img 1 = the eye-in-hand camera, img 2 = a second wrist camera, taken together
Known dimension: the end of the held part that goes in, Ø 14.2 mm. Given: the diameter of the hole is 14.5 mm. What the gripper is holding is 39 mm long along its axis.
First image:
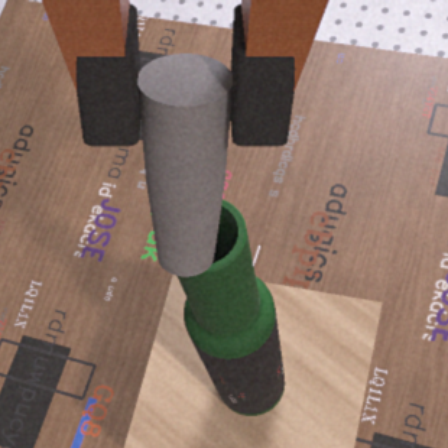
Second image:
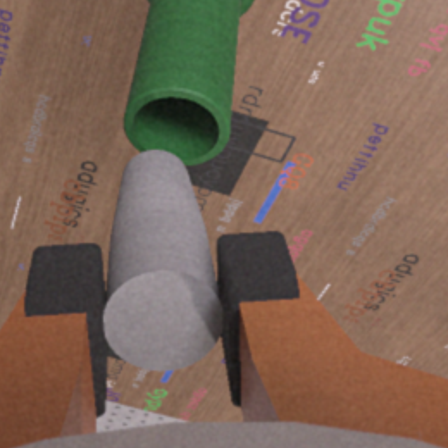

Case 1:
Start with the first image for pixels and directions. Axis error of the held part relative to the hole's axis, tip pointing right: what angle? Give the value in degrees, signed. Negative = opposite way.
-15

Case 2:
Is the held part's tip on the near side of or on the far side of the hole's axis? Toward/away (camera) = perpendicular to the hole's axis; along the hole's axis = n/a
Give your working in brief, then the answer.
The first image: tip at [185, 256], hole at [204, 233]
The second image: tip at [155, 180], hole at [175, 129]
Let g be the gap along the axis, d the offset away from the first image's camera, and s the offset to the right in the first image
s ≈ -5.2 mm
In the first image it looks -3.2 mm out along the axis: 0.48 g + 0.88 d + 0.03 s = -3.2
In the second image it looks 8.9 mm out along the axis: 0.69 g - 0.65 d - 0.31 s = 8.9
Solving: g = 4.8 mm, d = -6.1 mm
Final answer: near side

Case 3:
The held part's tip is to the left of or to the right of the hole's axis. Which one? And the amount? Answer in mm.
left, 5.2 mm

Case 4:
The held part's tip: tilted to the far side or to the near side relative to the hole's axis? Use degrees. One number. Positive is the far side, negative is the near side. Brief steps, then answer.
Tip at [185, 256]
30 mm back along its center line: [185, 126]
If it were straight, that would be at [153, 175]
The difference has a component of 42.5 px to the far side
At about 5.16 px/mm, that's 42.5 / 5.16 = 8.2 mm
Its back end leans asin(8.2 / 30) = 16° that way, so its tip points to the near side
Final answer: -16
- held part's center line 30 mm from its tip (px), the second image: [161, 282]
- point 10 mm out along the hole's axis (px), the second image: [168, 173]
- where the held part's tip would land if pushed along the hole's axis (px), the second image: [158, 159]
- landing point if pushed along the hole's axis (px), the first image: [189, 266]
